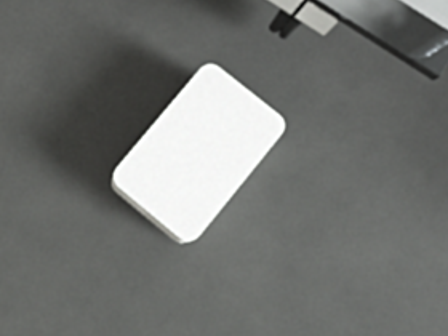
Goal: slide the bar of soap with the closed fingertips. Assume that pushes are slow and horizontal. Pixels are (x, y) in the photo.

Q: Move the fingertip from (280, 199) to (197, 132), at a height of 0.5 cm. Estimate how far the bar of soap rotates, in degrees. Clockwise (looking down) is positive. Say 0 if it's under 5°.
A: -25
